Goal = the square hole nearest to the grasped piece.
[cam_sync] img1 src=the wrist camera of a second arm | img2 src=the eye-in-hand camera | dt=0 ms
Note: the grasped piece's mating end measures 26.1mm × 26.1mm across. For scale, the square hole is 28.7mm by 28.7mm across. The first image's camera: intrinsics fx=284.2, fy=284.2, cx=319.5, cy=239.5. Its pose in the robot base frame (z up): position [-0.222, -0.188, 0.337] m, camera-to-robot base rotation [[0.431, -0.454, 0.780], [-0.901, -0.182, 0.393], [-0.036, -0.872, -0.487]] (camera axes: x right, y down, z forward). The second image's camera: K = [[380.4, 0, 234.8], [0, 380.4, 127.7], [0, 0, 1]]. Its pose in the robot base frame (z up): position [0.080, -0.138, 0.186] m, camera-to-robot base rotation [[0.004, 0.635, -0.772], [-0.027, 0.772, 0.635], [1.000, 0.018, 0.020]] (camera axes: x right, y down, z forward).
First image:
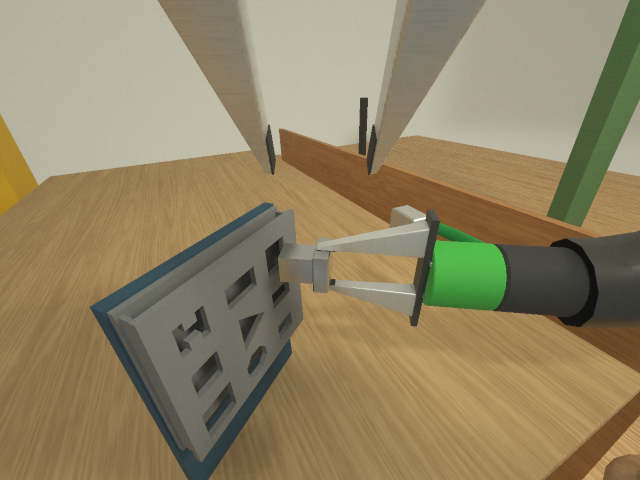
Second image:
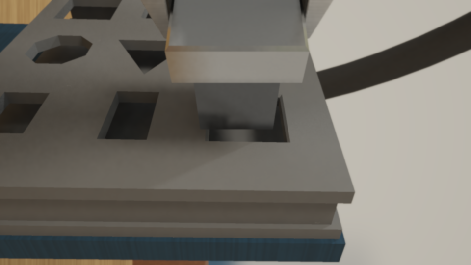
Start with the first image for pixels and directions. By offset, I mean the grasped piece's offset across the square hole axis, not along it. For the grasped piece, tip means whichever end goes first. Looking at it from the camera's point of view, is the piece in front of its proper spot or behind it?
behind
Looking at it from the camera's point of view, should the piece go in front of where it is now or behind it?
front
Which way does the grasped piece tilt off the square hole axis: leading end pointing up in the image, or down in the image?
Down
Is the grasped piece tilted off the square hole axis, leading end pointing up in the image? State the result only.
No
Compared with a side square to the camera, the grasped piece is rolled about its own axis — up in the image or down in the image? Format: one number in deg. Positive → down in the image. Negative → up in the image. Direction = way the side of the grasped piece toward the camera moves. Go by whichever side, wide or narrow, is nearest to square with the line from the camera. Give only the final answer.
35
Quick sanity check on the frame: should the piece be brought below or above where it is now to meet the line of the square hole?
Above
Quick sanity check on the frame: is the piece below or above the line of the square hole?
Below
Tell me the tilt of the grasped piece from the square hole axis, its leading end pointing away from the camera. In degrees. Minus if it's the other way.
-15
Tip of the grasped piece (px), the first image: [282, 261]
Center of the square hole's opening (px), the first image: [276, 256]
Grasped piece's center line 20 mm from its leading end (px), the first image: [303, 263]
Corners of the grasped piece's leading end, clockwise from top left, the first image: [284, 243], [286, 265], [280, 281], [277, 257]
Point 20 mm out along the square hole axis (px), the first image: [294, 260]
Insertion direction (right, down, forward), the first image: [-0.90, -0.18, 0.39]
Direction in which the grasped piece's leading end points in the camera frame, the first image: [-0.99, -0.06, 0.12]
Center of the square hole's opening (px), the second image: [246, 115]
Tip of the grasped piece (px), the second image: [236, 100]
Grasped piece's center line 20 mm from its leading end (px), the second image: [236, 63]
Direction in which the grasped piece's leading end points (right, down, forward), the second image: [0.00, 0.54, 0.84]
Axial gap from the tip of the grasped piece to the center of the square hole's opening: 6.9 mm
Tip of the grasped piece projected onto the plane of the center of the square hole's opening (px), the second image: [235, 114]
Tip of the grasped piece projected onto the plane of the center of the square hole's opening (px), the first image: [276, 260]
